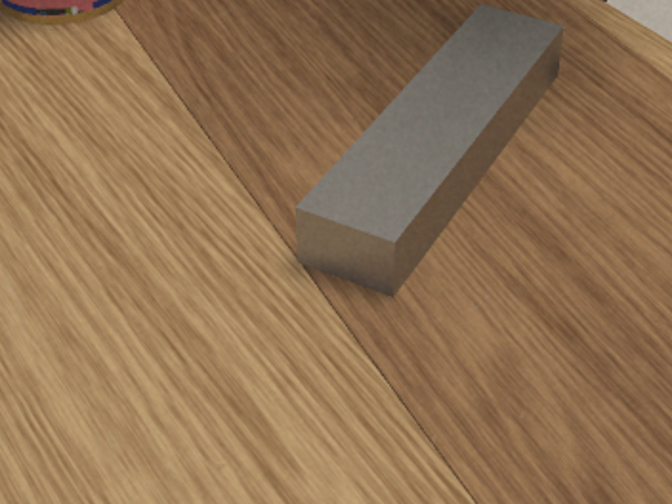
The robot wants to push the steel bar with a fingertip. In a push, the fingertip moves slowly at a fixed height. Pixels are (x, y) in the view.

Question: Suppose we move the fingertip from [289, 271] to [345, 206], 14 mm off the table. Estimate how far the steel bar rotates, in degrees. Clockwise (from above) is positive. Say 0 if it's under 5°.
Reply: 0
